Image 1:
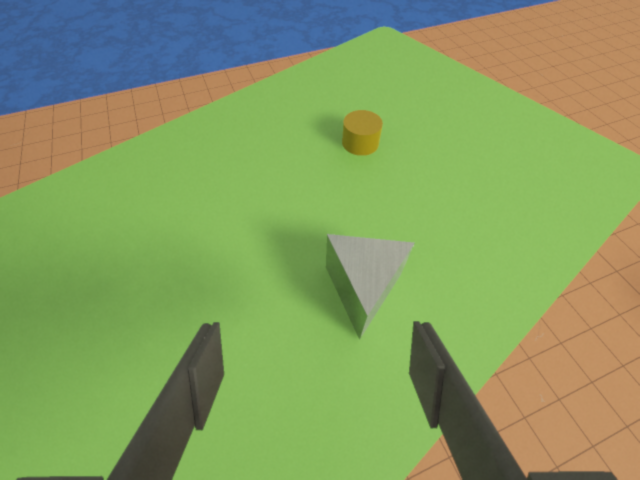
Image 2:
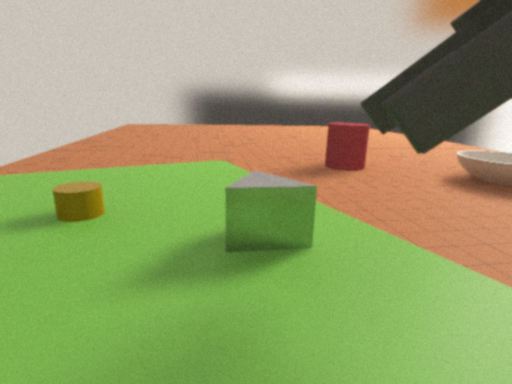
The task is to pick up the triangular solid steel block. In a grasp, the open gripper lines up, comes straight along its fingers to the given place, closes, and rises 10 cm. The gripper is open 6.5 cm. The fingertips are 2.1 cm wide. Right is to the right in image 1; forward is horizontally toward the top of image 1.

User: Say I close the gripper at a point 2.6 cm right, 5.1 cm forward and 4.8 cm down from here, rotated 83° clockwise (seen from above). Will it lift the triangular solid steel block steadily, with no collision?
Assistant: Yes.
